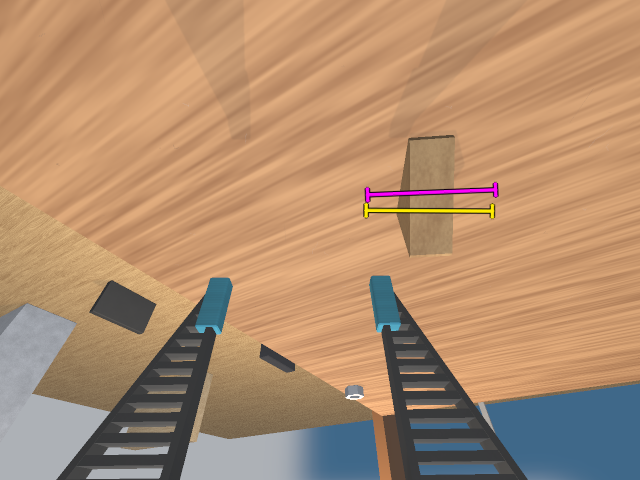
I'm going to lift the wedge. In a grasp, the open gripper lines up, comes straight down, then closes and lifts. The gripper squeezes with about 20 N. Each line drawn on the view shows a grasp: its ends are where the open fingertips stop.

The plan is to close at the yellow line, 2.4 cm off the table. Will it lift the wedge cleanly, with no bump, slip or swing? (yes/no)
yes
